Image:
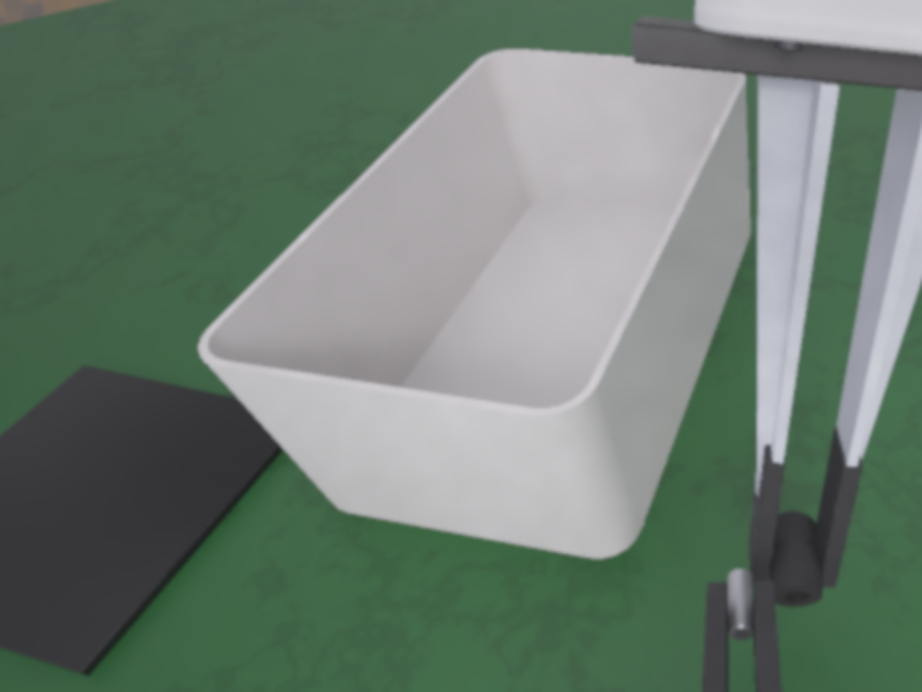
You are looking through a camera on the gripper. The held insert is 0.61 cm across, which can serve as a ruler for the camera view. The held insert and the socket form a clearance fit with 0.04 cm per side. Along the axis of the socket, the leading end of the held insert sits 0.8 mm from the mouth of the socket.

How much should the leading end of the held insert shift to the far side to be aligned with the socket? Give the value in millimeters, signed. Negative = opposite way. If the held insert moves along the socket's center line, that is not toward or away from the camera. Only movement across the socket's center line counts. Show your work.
Tip at (740, 576), socket at (797, 596)
Gap along the axis ≈ 0.8 mm
Pushed straight in, it lands at (740, 573)
Its miss has a component of 26.6 px to the near side
Scale that way ≈ 1.57 px/mm
Offset = 26.6 / 1.57 = 16.9 mm
So: 16.9
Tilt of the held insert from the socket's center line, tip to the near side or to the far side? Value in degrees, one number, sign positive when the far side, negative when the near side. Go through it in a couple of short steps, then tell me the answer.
Tip at (740, 576)
10 mm back along its center line: (740, 609)
If it were straight, that would be at (741, 614)
The difference has a component of 3.8 px to the near side
At about 1.59 px/mm, that's 3.8 / 1.59 = 2.4 mm
Its back end leans asin(2.4 / 10) = 14° that way, so its tip points to the far side
So: 14
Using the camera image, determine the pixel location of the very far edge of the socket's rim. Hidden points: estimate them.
(797, 601)
